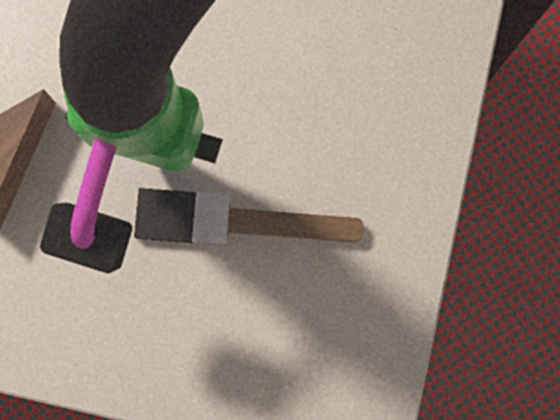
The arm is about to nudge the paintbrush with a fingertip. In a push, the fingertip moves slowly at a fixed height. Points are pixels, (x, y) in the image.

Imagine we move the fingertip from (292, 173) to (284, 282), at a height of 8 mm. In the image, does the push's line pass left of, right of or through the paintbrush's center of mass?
Right of it

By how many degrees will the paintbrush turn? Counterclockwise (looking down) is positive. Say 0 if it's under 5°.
-37
